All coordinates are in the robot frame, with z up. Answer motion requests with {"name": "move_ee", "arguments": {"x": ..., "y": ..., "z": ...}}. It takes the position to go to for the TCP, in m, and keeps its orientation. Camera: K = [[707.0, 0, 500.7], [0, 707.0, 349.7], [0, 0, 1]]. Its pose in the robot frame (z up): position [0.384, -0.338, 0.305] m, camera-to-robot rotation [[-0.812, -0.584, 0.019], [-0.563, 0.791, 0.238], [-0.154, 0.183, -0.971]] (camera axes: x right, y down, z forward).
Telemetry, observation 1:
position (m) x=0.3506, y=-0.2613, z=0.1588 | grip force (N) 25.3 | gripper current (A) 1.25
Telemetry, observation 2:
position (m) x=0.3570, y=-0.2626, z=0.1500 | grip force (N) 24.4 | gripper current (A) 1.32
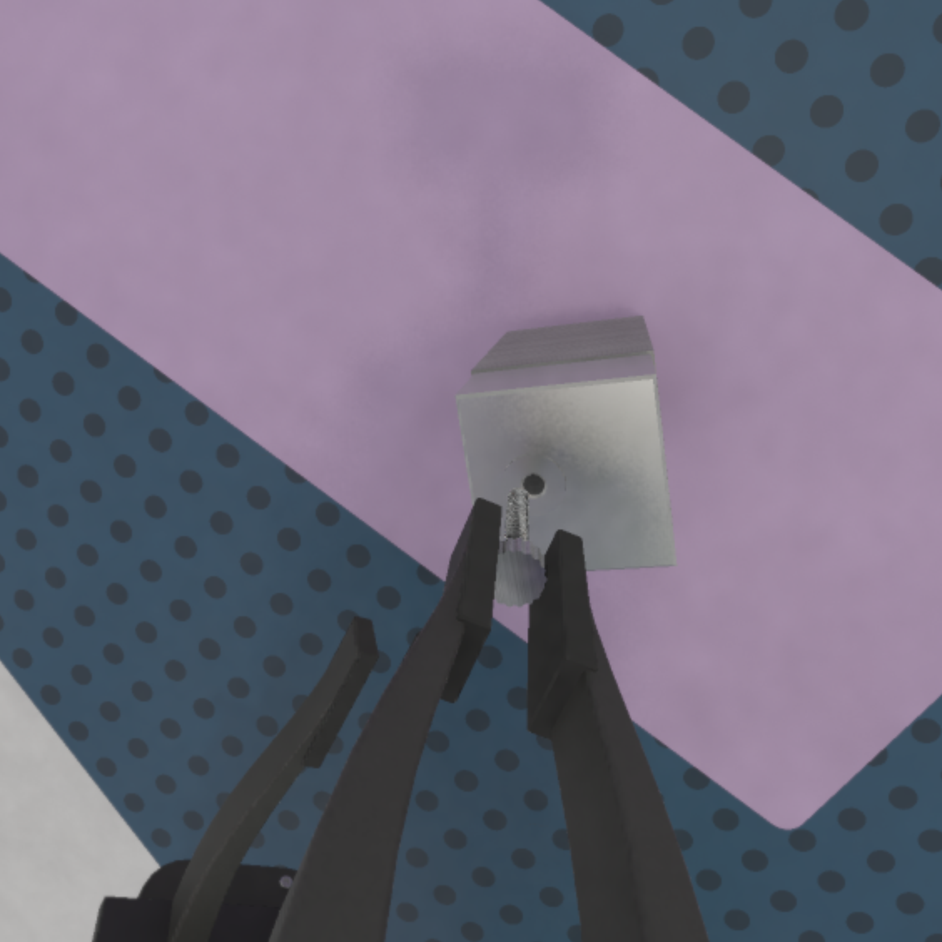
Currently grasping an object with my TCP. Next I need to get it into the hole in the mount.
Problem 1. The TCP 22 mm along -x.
{"name": "move_ee", "arguments": {"x": 0.3350, "y": -0.2626, "z": 0.1500}}
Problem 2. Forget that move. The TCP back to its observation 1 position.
{"name": "move_ee", "arguments": {"x": 0.3506, "y": -0.2613, "z": 0.1588}}
